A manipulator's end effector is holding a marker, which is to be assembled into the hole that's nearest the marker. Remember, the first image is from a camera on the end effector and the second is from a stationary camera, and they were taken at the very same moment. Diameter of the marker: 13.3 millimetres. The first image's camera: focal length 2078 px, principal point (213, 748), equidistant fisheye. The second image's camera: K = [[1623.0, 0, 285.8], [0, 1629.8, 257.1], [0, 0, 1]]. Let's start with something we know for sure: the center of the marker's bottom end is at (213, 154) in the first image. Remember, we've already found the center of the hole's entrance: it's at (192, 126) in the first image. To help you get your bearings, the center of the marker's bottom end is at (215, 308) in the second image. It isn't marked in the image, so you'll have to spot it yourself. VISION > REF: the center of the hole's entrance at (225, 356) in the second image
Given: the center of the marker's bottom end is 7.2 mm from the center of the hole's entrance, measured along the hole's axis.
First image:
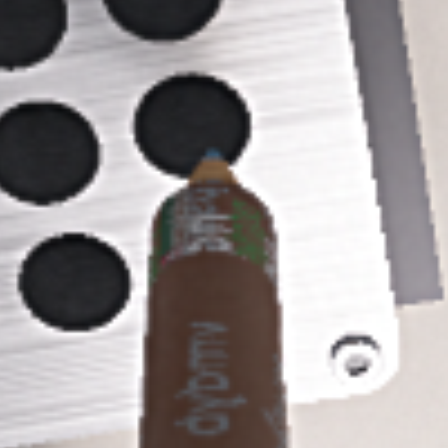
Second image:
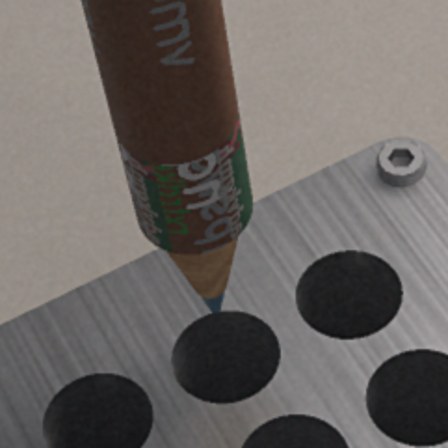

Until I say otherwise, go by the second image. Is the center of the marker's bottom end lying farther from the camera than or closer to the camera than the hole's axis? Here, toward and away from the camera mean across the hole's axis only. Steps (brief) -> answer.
The second image: leading end at (215, 308), hole at (225, 356)
The first image: leading end at (213, 154), hole at (192, 126)
Let g be the gap along the axis, d the offset away from the second image's camera, and s the offset to the right in the second image
s ≈ 0.0 mm
In the second image it looks 6.0 mm out along the axis: 0.55 g + 0.84 d = 6.0
In the first image it looks 2.5 mm across the axis (right is positive): 1.0 d - 0.1 s = 2.5
Solving: g = 7.1 mm, d = 2.5 mm
So: Farther
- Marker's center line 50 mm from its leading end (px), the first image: (213, 382)
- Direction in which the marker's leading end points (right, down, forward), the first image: [0.00, -0.66, 0.75]
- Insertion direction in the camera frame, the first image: [0.00, -0.66, 0.75]
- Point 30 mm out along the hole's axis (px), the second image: (195, 210)
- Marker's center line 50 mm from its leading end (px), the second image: (156, 22)
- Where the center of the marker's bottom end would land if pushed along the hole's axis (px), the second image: (222, 340)
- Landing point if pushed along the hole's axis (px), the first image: (213, 129)
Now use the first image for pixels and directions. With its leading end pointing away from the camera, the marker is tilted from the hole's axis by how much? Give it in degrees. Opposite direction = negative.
0
